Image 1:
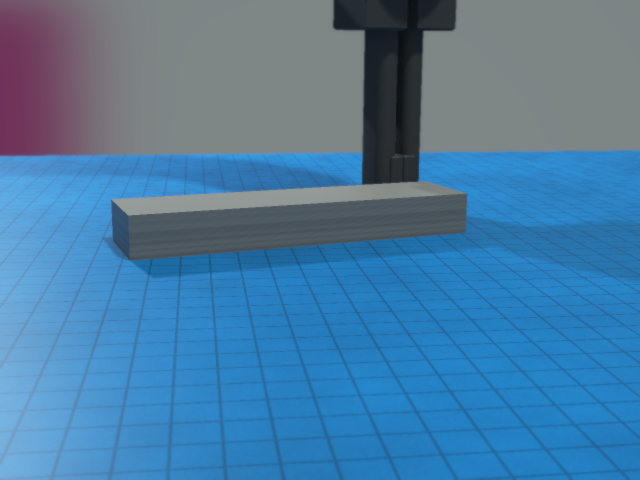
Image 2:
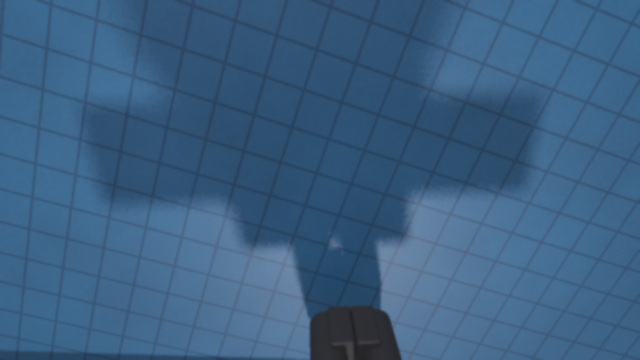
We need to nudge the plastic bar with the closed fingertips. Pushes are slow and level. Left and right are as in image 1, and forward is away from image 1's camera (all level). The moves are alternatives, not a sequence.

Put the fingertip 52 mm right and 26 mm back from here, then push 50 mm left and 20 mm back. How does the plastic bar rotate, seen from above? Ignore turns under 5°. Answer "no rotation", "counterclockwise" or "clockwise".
no rotation

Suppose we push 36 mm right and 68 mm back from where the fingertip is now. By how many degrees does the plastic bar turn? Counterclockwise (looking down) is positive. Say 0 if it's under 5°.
-36

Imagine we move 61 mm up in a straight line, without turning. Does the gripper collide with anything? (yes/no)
no
